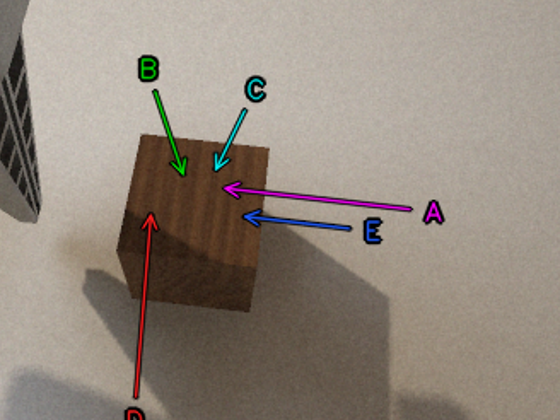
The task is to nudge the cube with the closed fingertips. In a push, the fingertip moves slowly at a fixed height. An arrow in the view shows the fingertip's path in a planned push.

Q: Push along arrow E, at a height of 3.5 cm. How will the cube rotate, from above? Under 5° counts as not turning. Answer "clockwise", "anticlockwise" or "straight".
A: straight
